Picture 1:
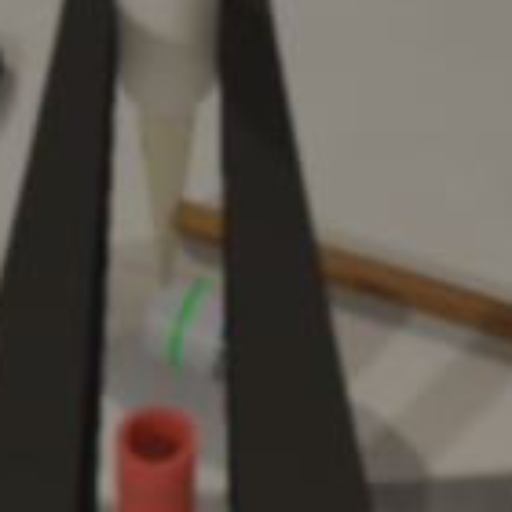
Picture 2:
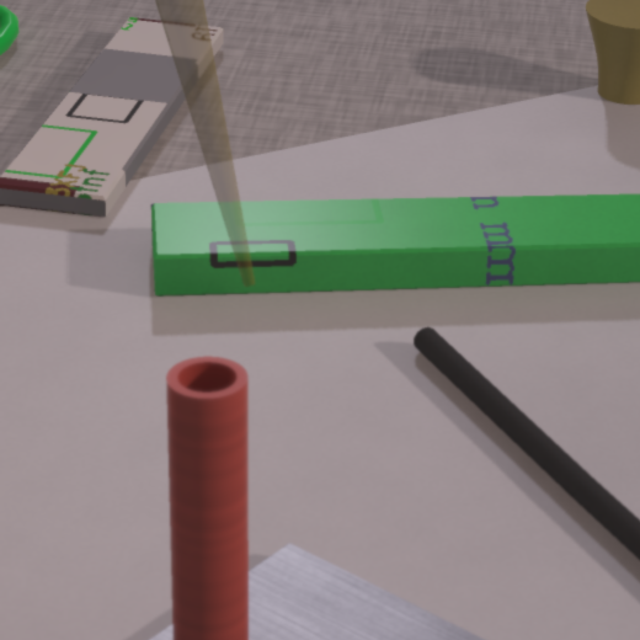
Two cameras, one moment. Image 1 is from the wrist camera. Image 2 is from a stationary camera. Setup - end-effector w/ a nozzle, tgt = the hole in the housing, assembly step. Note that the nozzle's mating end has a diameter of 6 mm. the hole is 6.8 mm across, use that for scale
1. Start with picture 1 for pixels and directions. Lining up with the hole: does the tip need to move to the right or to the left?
left
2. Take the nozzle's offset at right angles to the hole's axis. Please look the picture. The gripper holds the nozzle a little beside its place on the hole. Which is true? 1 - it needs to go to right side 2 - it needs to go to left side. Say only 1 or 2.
2
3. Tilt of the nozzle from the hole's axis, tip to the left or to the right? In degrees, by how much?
left, 0.4 deg
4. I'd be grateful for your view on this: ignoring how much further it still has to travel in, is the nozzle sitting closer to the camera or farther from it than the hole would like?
farther
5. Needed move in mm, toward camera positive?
8 mm
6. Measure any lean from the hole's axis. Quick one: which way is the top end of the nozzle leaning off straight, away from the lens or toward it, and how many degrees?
Toward the lens, 18.4°
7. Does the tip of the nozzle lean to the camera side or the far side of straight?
It leans to the far side, by 18.4°.
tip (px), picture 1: (165, 283)
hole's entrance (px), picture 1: (155, 438)
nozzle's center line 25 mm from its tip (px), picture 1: (166, 171)
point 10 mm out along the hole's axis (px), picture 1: (154, 377)
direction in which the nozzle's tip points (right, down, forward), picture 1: [-0.01, 0.61, 0.79]
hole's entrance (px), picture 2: (207, 377)
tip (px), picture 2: (249, 284)
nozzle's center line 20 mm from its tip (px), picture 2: (206, 108)
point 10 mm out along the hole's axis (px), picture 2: (206, 301)
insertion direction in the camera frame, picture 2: [-0.08, 0.86, 0.50]
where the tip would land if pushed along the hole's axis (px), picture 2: (249, 408)
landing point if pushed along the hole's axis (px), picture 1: (166, 380)
